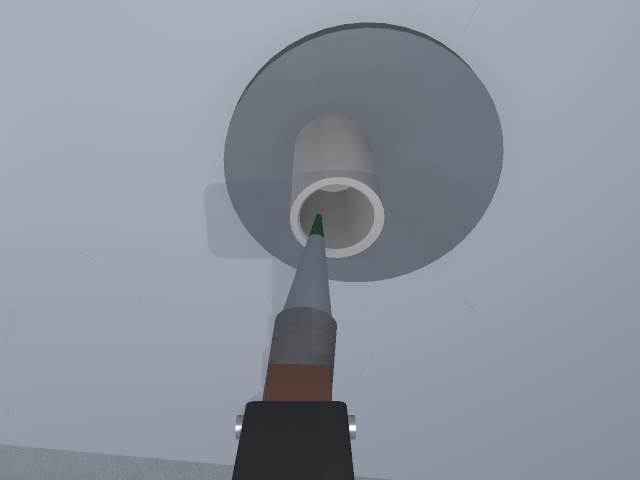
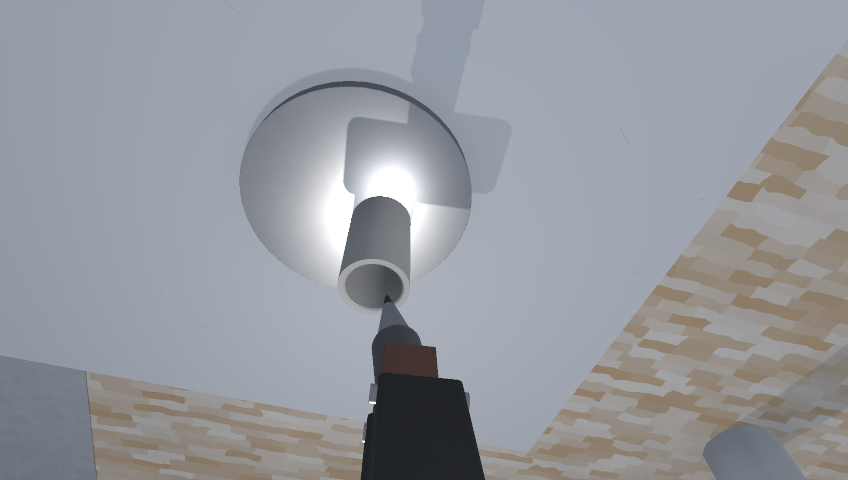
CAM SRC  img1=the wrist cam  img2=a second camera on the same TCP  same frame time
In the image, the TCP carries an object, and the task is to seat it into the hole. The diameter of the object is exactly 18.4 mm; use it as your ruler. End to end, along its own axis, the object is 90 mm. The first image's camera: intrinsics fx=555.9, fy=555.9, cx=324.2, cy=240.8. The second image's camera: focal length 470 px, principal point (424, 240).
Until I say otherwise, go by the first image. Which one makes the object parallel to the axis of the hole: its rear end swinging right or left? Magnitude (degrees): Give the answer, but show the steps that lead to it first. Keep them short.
Leading end at (318, 215)
50 mm back along its center line: (303, 342)
If it were straight, that would be at (320, 310)
The difference has a component of 19.5 px left
At about 3.57 px/mm, that's 19.5 / 3.57 = 5.5 mm
Its rear end leans asin(5.5 / 50) = 6° that way, so its leading end points right
Final answer: right, 6°
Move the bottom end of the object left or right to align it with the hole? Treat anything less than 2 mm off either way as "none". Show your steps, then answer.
Leading end at (318, 215), hole at (337, 219)
Gap along the axis ≈ 1.9 mm
Pushed straight in, it lands at (318, 212)
Its miss has a component of 18.1 px left
Scale that way ≈ 2.85 px/mm
Offset = 18.1 / 2.85 = 6.4 mm
Final answer: right
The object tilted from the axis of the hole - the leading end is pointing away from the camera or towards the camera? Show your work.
If it were straight, the object would be seen about 31° from end-on
It's seen about 48° from end-on
Its rear end leans 48 - 31 = 17° away from the camera, so its leading end points towards the camera
Final answer: towards
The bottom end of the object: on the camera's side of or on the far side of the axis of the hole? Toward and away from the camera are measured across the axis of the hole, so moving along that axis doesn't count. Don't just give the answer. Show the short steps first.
The first image: leading end at (318, 215), hole at (337, 219)
The second image: leading end at (387, 296), hole at (373, 288)
Let g be the gap along the axis, d the offset away from the first image's camera, and s the offset to the right in the first image
s ≈ -6.4 mm
In the first image it looks -1.8 mm out along the axis: 0.52 g + 0.85 d + 0.03 s = -1.8
In the second image it looks 3.4 mm out along the axis: 0.64 g - 0.77 d + 0.03 s = 3.4
Solving: g = 1.9 mm, d = -3.1 mm
Final answer: camera's side
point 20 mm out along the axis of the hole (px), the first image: (339, 251)
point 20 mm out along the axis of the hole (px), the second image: (370, 318)
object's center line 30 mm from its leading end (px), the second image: (393, 328)
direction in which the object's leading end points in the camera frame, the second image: [-0.15, -0.31, 0.94]
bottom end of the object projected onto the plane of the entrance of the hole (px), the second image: (387, 294)
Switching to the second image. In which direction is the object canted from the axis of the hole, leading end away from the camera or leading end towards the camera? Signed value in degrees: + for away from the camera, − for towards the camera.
16
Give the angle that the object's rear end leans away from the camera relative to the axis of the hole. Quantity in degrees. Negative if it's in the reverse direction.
-16
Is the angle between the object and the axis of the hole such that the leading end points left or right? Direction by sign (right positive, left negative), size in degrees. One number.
-6
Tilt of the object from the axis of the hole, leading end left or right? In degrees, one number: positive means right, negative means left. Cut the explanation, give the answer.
-6
